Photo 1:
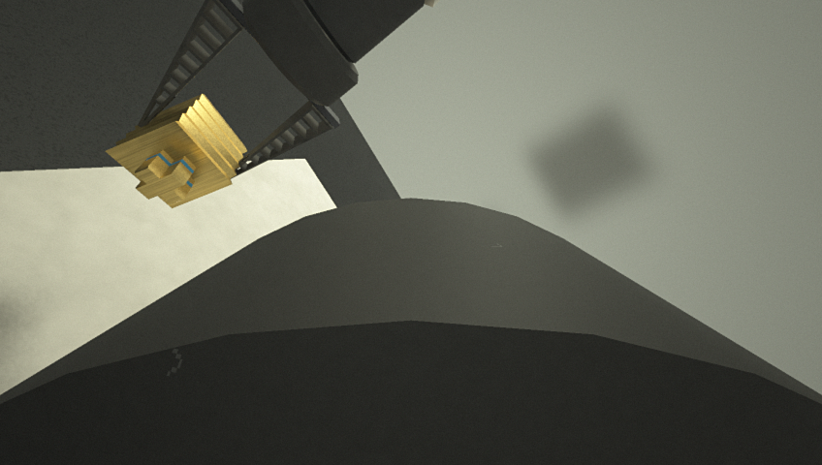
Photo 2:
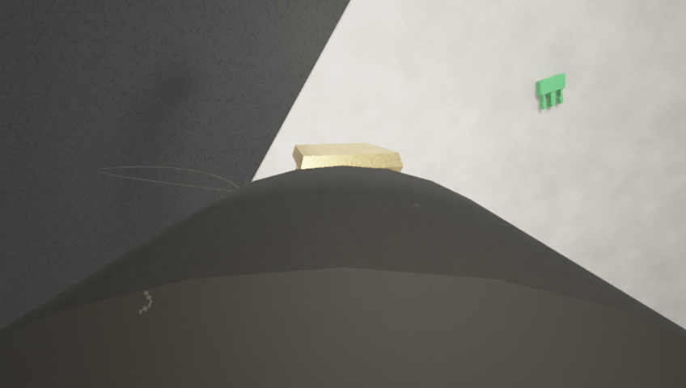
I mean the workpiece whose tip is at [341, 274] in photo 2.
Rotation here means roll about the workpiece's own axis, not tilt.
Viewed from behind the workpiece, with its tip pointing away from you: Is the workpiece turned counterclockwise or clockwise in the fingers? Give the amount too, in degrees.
counterclockwise, 15°
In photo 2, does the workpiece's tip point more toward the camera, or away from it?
away
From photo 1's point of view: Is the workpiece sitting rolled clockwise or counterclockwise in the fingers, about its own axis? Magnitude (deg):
clockwise, 15°
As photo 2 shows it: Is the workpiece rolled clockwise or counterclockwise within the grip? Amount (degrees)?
counterclockwise, 15°
